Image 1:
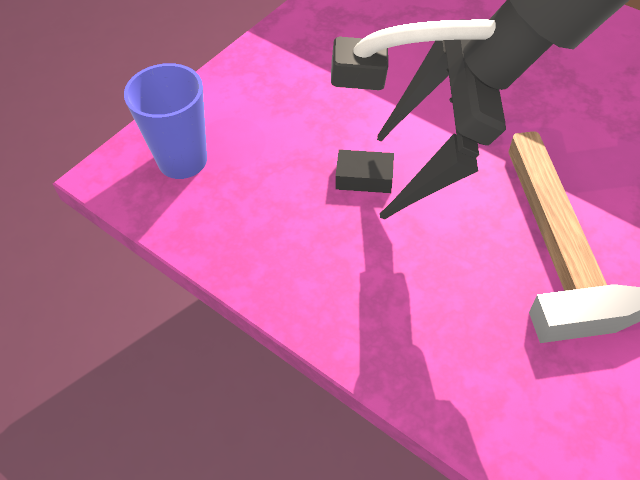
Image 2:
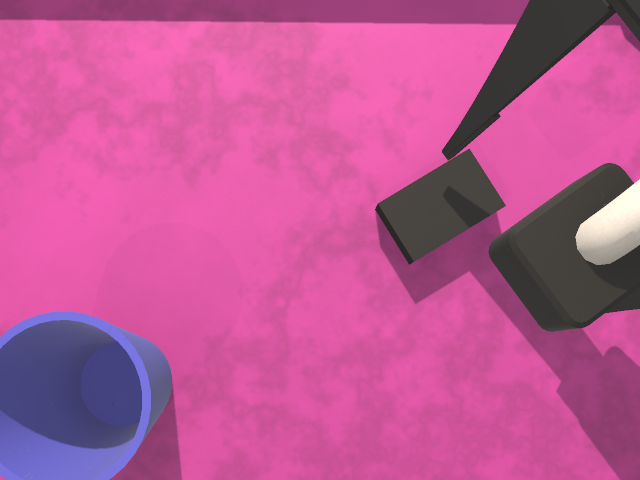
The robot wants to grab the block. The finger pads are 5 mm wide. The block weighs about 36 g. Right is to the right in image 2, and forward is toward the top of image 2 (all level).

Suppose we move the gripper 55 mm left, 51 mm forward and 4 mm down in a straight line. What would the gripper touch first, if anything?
Nothing
